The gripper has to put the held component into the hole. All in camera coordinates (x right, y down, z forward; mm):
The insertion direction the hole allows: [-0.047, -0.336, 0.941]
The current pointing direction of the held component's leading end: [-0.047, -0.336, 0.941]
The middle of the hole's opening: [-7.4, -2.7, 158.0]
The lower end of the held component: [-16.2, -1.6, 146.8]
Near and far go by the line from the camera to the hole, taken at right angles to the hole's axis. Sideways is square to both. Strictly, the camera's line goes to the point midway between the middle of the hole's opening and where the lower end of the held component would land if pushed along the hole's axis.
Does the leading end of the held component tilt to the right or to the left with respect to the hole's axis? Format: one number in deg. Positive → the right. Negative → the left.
0

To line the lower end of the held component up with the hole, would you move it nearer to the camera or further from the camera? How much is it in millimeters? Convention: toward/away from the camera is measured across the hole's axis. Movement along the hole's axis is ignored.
Further, 2 mm

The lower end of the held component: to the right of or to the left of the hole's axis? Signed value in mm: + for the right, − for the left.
-10
